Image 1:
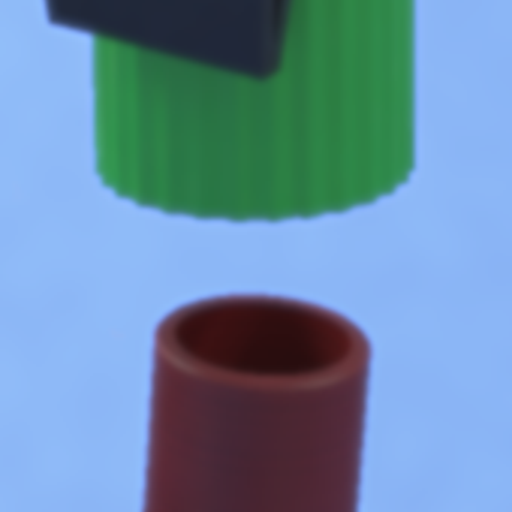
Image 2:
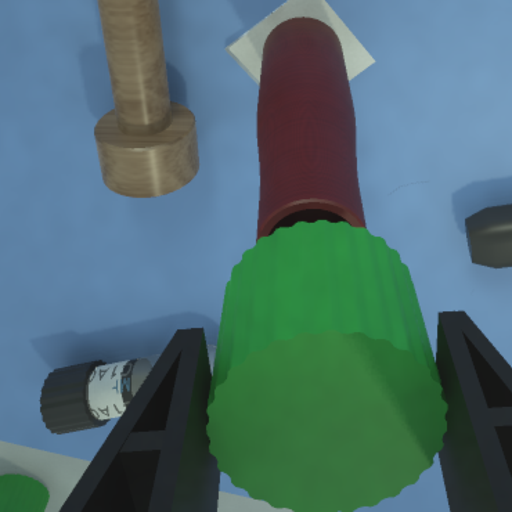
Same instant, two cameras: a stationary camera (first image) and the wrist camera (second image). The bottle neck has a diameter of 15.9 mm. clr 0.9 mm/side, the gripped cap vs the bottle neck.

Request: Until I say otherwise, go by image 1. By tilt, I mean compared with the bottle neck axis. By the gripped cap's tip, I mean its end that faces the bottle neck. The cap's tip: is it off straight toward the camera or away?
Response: Toward, by 2°.
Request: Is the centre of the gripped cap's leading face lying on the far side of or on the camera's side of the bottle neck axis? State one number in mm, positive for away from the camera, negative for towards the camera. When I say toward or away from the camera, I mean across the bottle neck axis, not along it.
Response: +1.4
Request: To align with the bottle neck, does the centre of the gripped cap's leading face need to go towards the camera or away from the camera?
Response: Towards
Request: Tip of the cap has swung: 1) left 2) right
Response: 2
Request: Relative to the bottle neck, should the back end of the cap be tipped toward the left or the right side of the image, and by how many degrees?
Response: Toward the right side, 5 degrees
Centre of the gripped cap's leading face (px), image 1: (254, 164)
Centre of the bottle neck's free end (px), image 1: (263, 337)
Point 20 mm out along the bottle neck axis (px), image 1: (282, 81)
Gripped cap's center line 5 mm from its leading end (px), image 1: (254, 99)
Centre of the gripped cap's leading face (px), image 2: (319, 302)
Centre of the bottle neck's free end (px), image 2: (312, 247)
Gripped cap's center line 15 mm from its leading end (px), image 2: (325, 400)
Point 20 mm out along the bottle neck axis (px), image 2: (318, 360)
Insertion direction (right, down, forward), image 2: [-0.04, -0.43, 0.90]
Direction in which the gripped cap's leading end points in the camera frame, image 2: [-0.04, -0.35, 0.93]
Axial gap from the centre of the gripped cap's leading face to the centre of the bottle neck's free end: 12.9 mm
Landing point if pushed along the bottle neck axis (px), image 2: (315, 235)
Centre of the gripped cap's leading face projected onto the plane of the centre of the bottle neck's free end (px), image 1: (243, 328)
